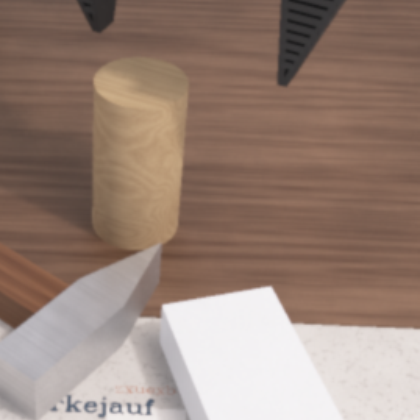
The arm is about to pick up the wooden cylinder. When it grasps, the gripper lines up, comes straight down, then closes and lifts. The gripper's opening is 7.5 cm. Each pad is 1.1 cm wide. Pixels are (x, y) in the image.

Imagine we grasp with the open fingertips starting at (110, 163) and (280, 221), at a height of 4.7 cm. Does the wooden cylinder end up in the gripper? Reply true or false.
false
